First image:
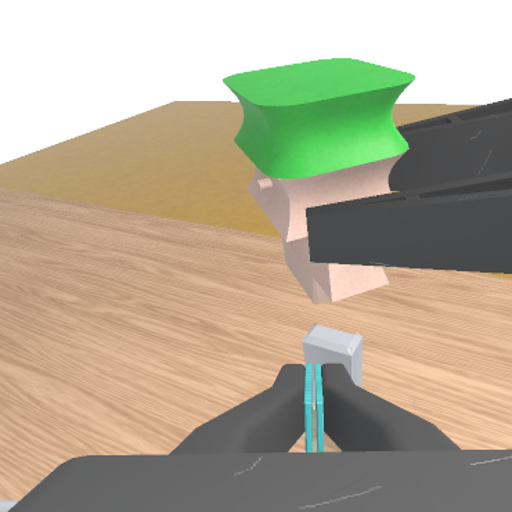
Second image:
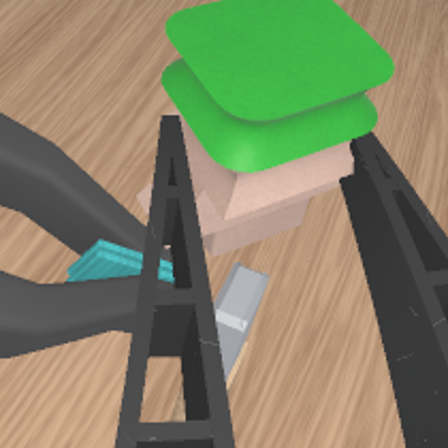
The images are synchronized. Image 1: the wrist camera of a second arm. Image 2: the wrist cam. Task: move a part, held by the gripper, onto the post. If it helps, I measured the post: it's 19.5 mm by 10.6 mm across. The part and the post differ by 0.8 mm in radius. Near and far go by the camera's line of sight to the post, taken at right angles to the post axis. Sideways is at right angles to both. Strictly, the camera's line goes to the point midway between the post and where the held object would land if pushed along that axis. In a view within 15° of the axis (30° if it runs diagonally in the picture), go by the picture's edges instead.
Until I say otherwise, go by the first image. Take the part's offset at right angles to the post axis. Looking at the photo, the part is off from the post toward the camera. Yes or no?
Yes

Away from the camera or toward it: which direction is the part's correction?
Away from the camera.

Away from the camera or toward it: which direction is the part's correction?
Away from the camera.

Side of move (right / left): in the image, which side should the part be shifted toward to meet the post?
Right

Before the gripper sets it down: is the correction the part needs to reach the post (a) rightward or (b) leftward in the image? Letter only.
a

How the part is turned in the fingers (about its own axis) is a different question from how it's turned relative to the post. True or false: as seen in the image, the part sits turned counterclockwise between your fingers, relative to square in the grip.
True

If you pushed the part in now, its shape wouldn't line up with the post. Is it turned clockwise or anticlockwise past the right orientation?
It's turned clockwise past it.

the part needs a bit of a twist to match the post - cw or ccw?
ccw

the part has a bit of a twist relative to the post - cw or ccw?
cw
